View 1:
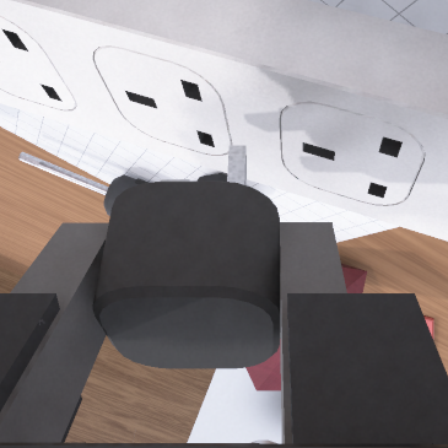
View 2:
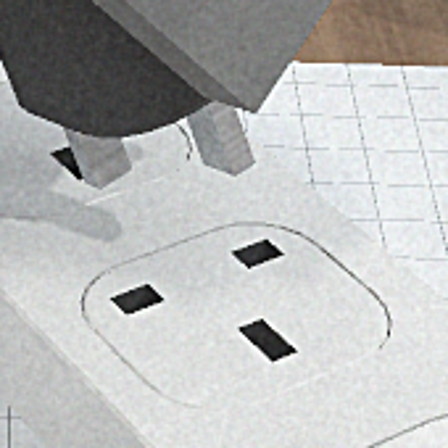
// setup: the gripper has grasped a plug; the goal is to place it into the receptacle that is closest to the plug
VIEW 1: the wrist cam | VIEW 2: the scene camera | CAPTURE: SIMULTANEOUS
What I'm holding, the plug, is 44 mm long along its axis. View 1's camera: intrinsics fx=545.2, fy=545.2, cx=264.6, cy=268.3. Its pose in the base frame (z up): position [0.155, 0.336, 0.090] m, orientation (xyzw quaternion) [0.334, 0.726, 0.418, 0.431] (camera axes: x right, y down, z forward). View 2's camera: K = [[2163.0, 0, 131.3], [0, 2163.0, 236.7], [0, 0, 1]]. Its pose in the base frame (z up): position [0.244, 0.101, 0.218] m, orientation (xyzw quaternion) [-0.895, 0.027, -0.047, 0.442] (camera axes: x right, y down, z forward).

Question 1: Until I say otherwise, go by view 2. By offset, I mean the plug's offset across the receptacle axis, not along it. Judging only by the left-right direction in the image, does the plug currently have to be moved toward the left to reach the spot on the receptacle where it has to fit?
No
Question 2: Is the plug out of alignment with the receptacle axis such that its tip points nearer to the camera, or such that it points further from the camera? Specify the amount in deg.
7 degrees nearer
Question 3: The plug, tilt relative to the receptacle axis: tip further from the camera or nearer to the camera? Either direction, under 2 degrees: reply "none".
nearer
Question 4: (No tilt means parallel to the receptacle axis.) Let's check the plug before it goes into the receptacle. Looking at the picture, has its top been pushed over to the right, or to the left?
Left
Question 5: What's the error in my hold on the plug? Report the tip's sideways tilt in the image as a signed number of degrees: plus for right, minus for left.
23°
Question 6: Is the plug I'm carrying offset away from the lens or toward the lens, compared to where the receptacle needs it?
It's offset away from the lens.
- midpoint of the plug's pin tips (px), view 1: (204, 183)
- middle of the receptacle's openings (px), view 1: (166, 107)
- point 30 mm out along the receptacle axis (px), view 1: (119, 203)
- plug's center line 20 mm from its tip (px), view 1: (199, 246)
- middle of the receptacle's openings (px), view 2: (236, 311)
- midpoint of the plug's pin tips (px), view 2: (202, 155)
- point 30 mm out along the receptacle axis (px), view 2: (255, 142)
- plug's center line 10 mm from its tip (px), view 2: (180, 96)
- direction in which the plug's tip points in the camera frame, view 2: [0.33, 0.84, 0.44]
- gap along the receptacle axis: 15.9 mm
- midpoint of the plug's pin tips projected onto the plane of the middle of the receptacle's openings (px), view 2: (193, 241)
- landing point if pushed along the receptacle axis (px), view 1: (226, 133)
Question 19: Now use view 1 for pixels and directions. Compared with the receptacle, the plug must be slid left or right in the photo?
Left
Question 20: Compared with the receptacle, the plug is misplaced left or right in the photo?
Right
